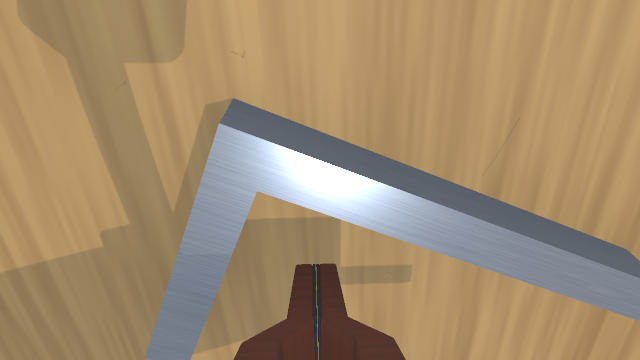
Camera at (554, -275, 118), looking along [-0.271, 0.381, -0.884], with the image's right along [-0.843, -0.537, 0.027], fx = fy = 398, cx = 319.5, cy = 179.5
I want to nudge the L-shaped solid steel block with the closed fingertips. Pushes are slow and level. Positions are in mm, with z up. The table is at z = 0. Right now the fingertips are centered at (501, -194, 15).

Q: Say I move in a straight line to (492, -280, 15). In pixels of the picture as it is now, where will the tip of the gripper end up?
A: (519, 90)

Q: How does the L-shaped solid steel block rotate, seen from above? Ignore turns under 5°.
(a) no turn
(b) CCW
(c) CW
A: a

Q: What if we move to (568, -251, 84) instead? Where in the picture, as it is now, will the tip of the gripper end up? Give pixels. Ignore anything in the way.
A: (38, 129)

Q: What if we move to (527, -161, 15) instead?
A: (206, 320)
